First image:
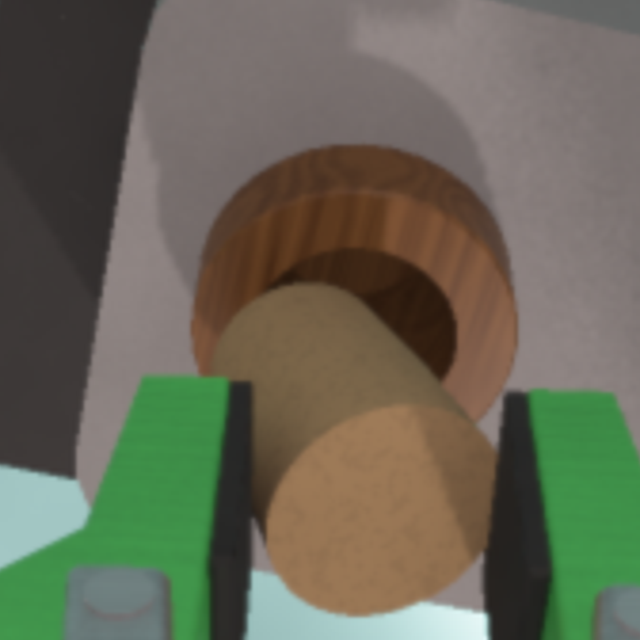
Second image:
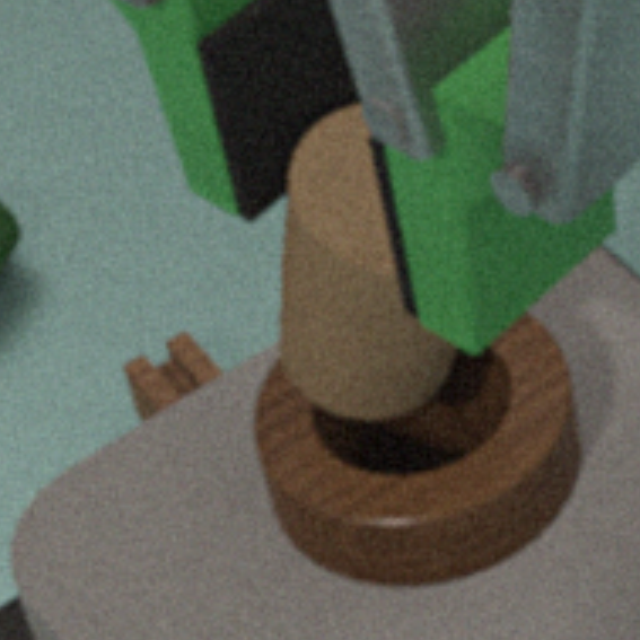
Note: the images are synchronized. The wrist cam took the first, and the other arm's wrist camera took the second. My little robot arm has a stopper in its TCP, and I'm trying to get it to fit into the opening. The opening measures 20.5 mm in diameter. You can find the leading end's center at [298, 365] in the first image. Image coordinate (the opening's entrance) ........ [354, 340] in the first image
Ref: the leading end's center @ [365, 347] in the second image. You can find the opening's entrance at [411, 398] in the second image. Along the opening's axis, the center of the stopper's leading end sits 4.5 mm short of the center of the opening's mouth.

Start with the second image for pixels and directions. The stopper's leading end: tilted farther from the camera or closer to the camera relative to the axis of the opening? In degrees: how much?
Farther, 12 degrees

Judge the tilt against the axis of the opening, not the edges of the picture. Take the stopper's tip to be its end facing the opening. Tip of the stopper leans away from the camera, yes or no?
Yes

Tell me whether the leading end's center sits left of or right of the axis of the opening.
Left

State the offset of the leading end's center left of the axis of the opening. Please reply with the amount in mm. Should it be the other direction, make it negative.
3.5

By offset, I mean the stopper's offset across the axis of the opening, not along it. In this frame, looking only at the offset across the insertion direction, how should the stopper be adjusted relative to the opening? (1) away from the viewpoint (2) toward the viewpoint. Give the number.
2
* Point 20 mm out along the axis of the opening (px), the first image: [353, 460]
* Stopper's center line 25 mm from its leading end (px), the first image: [380, 503]
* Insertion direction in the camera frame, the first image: [0.02, -0.62, 0.79]
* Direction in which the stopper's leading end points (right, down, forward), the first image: [-0.29, -0.54, 0.79]
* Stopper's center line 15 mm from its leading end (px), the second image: [384, 260]
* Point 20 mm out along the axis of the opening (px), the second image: [381, 259]
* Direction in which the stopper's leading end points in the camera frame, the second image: [-0.21, 0.63, 0.75]
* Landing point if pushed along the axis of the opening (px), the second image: [372, 377]
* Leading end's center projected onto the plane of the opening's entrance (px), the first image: [299, 340]
